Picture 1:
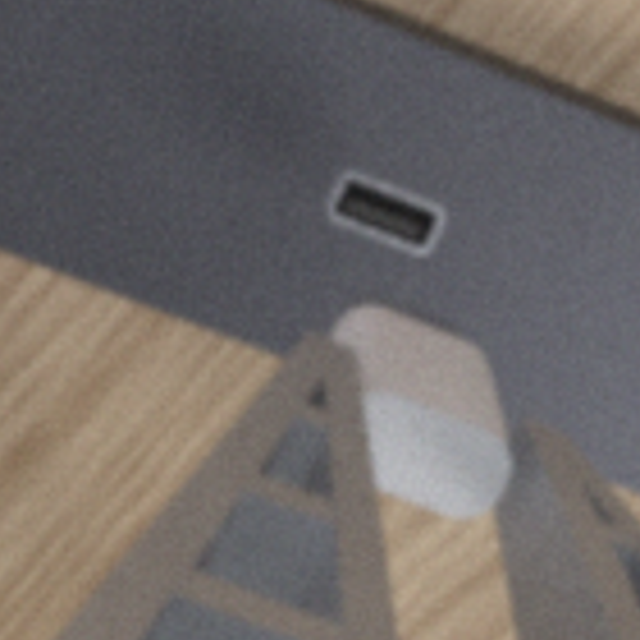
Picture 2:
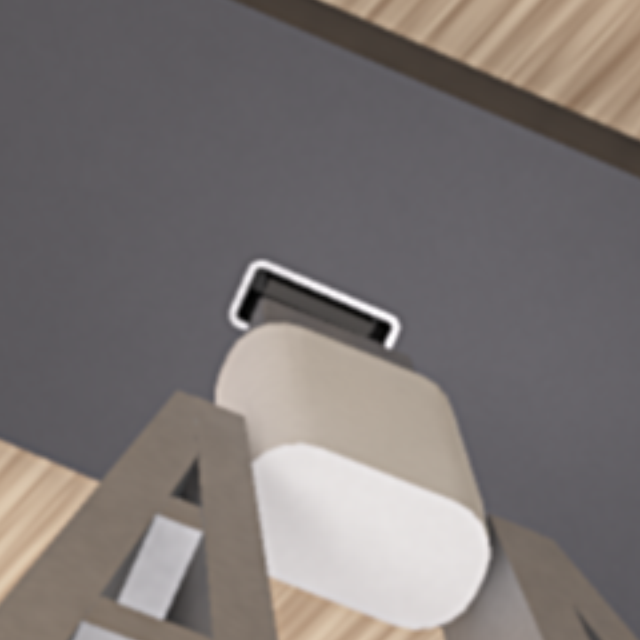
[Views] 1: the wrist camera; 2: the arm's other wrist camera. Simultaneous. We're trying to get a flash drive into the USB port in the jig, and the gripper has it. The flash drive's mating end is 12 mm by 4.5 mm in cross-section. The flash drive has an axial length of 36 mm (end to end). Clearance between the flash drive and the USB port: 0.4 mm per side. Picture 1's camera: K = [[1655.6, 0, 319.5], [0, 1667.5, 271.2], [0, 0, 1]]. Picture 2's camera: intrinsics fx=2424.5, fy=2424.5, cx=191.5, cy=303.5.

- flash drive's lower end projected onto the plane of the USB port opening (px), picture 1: [378, 252]
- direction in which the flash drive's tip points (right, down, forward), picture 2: [0.00, -0.29, 0.96]
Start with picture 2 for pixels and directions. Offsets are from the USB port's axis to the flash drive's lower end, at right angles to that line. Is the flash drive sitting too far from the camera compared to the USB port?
No
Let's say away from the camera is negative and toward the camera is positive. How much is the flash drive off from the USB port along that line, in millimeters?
+5 mm
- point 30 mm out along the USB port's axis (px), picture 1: [415, 292]
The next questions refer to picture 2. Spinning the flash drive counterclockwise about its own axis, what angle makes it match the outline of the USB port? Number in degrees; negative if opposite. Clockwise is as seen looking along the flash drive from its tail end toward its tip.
-0.3
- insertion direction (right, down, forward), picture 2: [0.06, -0.27, 0.96]
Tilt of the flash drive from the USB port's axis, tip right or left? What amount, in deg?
left, 3.5 degrees
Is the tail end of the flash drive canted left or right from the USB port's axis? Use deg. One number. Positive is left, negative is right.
-3.5
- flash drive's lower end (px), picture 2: [324, 352]
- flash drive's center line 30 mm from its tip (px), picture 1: [418, 430]
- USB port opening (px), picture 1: [386, 213]
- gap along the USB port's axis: 26 mm
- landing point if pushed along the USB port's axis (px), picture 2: [326, 264]
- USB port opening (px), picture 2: [314, 320]
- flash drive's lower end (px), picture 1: [401, 324]
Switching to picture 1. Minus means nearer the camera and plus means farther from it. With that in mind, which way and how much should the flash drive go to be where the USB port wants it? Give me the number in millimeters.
-4 mm
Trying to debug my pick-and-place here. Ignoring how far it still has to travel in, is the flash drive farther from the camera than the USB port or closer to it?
Farther
